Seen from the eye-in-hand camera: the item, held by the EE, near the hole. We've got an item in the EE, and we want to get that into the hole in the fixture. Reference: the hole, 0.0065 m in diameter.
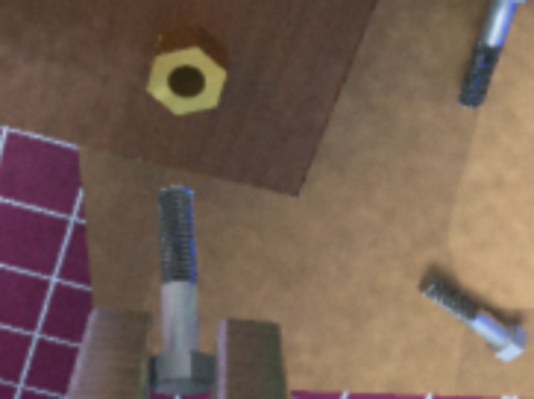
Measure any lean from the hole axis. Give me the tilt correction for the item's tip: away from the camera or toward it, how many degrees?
Away from the camera, 28°
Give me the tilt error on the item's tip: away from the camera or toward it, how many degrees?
Toward the camera, 28°
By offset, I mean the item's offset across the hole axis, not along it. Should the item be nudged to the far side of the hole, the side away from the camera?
Yes
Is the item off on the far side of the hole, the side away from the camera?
No
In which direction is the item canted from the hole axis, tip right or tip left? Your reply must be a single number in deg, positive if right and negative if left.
-7
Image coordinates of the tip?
(175, 192)
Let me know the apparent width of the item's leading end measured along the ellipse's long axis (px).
35
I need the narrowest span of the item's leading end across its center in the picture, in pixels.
14
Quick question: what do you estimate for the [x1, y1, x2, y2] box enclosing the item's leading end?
[158, 185, 192, 199]
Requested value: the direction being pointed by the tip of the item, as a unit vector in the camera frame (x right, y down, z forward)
[-0.03, -0.90, 0.44]
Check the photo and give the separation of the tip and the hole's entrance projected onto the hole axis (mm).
32.7
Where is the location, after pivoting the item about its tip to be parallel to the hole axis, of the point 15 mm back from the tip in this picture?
(168, 264)
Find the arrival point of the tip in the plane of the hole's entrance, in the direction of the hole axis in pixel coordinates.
(188, 70)
